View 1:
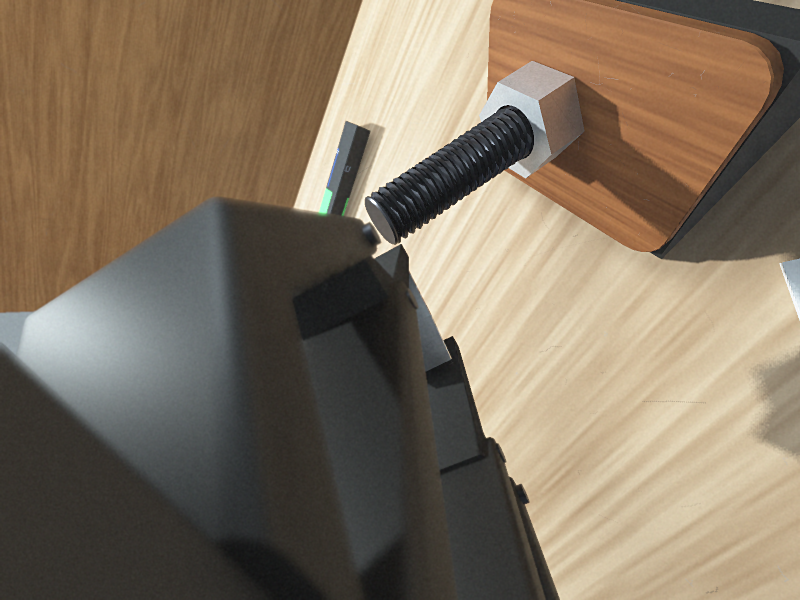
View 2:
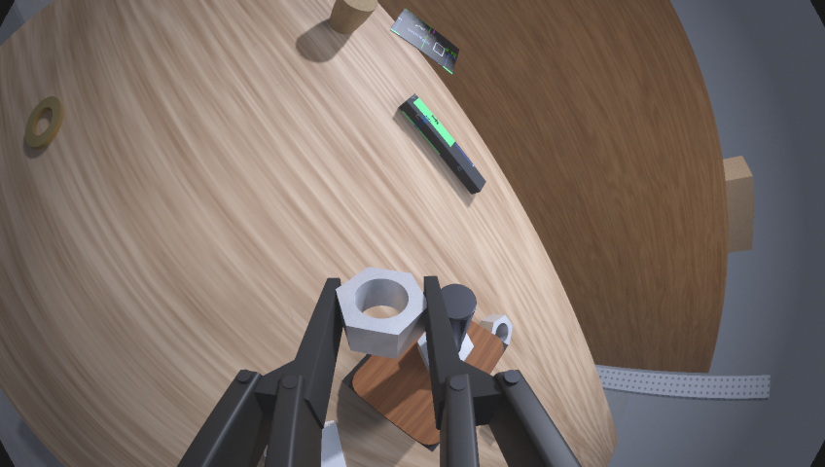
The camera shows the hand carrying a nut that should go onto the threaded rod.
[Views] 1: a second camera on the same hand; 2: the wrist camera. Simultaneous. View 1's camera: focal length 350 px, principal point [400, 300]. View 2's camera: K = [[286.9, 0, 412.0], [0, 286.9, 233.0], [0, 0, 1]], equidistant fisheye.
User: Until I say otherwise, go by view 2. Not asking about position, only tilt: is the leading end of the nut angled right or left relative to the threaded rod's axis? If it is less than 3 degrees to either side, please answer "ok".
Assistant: Left
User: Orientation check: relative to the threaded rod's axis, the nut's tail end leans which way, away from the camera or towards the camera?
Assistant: Away
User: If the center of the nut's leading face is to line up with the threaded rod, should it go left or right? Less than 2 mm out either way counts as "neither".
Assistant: Right
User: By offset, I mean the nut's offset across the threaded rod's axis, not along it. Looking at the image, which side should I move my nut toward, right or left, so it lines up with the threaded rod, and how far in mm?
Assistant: Right, 33 mm
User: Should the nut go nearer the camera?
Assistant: No
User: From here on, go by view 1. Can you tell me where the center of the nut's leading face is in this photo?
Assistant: [428, 312]
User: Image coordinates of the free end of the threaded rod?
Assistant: [379, 222]
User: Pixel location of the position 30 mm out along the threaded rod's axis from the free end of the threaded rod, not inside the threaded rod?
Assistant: [307, 270]
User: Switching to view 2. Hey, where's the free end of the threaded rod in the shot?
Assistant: [456, 300]
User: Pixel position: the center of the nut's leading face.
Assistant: [381, 324]
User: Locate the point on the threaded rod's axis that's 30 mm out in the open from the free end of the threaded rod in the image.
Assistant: [464, 264]
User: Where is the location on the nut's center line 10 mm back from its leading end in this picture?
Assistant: [381, 309]
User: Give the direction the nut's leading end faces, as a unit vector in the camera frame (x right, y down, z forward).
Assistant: [-0.07, 0.82, 0.57]
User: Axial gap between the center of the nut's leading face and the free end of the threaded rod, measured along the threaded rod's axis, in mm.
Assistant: 5 mm
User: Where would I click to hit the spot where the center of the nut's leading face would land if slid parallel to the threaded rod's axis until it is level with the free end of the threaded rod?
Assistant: [383, 328]
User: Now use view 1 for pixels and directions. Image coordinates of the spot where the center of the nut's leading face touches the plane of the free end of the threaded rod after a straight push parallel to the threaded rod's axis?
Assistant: [439, 304]
